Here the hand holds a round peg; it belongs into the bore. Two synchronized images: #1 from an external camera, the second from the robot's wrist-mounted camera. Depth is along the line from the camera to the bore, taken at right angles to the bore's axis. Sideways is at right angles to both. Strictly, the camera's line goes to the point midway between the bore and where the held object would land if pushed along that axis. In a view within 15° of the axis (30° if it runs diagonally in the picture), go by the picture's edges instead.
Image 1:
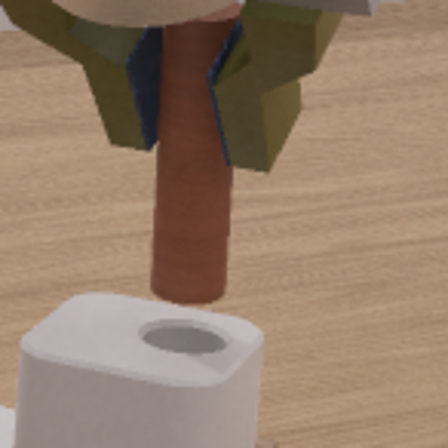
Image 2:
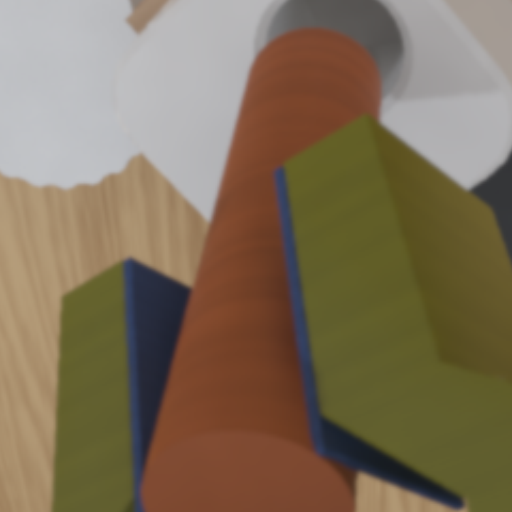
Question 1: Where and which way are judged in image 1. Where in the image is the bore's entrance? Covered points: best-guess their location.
[185, 336]
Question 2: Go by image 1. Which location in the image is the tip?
[188, 287]
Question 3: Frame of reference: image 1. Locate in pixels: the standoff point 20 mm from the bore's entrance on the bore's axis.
[191, 257]
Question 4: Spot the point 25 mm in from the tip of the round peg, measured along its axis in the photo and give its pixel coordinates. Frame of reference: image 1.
[193, 193]
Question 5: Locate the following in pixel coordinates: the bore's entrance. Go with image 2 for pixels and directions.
[332, 55]
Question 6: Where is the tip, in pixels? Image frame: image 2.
[313, 90]
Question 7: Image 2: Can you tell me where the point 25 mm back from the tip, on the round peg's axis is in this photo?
[297, 193]
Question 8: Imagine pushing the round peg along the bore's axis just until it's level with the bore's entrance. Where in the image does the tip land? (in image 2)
[329, 56]
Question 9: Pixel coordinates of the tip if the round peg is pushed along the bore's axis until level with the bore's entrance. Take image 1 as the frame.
[184, 335]
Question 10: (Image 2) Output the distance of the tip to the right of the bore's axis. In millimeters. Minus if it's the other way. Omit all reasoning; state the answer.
0
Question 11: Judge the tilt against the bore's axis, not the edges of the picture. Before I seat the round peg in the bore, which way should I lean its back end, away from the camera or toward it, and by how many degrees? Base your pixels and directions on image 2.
Toward the camera, by 2 degrees.
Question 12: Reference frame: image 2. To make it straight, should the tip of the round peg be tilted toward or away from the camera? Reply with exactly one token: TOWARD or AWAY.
AWAY
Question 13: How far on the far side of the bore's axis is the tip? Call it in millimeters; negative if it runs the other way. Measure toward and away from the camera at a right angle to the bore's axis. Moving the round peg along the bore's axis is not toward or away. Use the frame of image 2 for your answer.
0
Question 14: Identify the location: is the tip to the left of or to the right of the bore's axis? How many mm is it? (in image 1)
0 mm
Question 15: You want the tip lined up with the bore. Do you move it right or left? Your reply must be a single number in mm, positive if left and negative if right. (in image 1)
0
